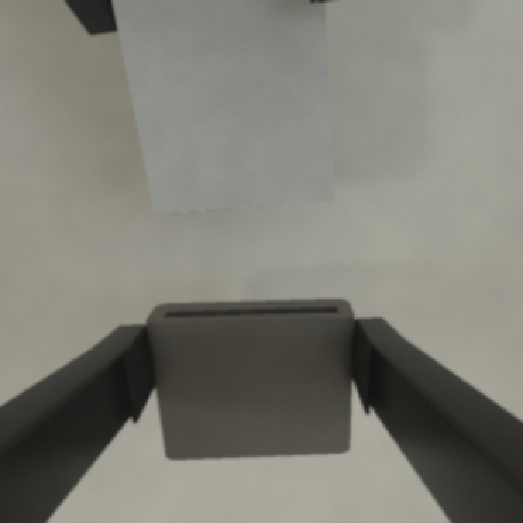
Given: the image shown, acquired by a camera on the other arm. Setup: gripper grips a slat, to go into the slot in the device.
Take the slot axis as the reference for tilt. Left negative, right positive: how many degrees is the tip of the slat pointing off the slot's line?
4°
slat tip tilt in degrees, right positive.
4
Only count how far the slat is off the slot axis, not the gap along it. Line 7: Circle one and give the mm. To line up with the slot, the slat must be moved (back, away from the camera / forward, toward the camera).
Forward, toward the camera, 2.1 mm
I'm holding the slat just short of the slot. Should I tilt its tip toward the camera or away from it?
Toward the camera.
